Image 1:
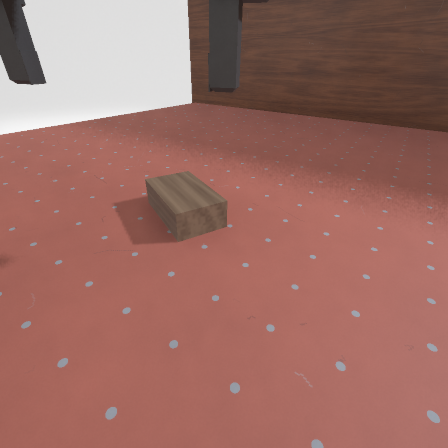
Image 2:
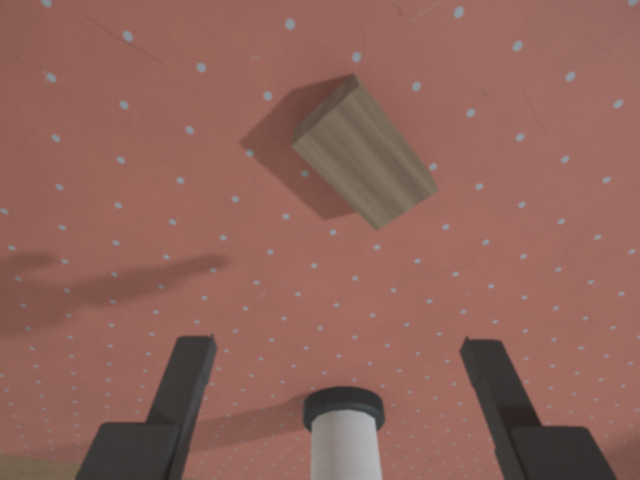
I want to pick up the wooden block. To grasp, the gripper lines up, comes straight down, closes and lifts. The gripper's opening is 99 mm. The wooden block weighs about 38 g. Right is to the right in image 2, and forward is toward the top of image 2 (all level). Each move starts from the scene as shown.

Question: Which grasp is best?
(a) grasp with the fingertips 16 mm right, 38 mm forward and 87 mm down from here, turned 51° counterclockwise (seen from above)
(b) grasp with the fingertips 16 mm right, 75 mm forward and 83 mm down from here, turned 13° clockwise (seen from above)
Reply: (a)

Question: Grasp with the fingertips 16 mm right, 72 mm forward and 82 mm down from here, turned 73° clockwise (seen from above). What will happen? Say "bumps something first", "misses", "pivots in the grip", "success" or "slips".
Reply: bumps something first

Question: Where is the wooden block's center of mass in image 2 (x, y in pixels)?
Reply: [366, 159]

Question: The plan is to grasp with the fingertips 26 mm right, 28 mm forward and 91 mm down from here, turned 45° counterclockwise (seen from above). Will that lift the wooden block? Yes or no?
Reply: Yes

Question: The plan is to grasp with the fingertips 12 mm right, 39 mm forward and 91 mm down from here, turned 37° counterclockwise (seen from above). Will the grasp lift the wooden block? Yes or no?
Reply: Yes

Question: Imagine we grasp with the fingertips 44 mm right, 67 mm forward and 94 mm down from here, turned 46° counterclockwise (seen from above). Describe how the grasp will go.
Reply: A finger hits the wooden block on the way in.
